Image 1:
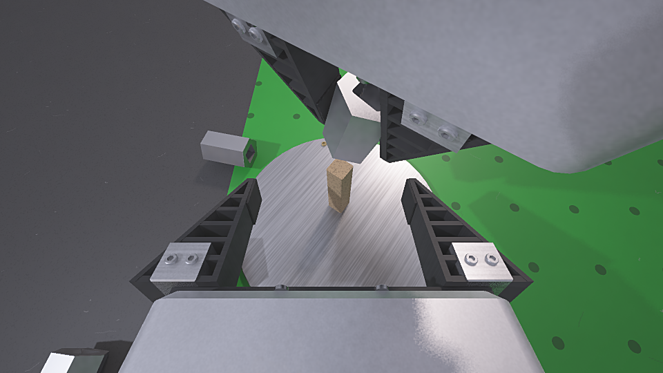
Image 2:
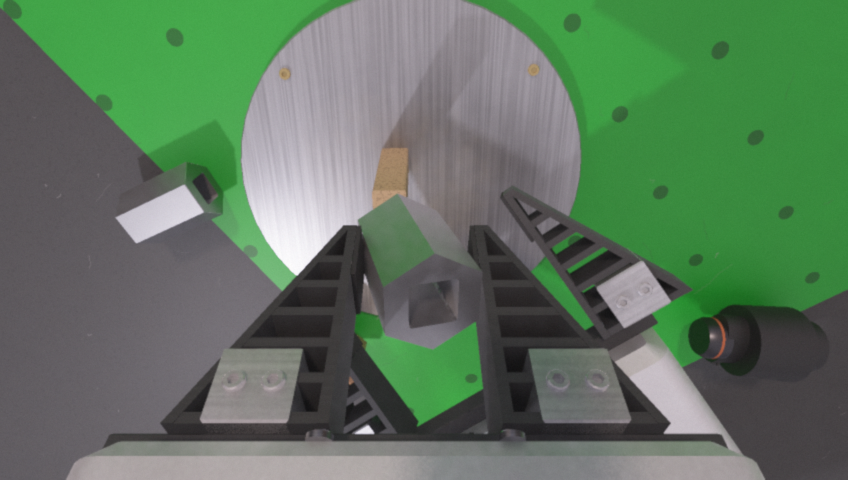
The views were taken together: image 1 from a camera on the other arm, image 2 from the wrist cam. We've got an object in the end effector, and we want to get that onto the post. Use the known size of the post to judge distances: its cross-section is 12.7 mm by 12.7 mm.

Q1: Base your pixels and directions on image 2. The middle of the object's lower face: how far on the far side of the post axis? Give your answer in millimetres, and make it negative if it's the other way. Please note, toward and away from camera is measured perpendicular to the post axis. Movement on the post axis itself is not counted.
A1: -2.7
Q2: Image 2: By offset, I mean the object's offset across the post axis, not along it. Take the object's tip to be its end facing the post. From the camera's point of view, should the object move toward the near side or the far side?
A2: Toward the far side.
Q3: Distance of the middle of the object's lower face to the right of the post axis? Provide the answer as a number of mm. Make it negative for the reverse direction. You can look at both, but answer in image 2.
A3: 3.9
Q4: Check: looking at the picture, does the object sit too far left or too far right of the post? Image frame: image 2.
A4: Too far right
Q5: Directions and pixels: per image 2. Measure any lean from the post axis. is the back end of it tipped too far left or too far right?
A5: right
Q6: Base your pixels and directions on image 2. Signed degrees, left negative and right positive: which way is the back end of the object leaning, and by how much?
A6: +15°
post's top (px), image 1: (339, 167)
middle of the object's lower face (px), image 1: (349, 139)
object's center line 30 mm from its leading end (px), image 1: (367, 105)
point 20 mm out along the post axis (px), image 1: (340, 148)
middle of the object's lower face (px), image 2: (398, 235)
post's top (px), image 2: (389, 206)
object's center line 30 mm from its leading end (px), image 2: (423, 285)
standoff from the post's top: 29.2 mm
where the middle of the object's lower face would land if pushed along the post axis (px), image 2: (400, 200)
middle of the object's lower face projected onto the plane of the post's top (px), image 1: (347, 168)
